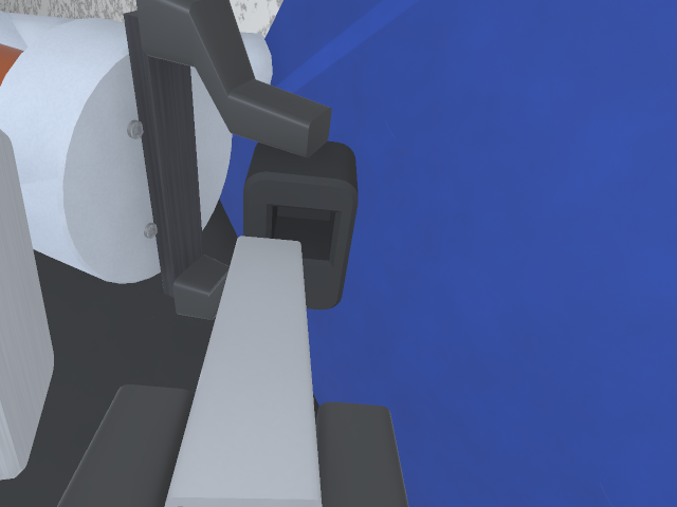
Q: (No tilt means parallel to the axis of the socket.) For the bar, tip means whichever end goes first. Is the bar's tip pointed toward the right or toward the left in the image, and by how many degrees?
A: Toward the left, 3°
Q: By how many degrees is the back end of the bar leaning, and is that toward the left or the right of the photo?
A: 3°, toward the right.
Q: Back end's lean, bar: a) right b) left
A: a
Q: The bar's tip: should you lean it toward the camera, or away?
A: toward
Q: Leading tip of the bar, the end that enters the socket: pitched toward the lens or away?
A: Away
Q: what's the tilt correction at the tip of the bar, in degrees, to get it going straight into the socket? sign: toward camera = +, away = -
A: +17°
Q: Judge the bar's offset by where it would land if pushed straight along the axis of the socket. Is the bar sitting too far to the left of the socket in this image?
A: Yes
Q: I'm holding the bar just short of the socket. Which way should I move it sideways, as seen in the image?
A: Right.
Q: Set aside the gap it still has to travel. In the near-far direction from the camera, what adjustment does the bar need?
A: Move it nearer the camera.
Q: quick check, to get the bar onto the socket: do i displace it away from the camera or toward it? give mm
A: toward the camera, 3 mm
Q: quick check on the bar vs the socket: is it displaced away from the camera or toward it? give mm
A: away from the camera, 3 mm
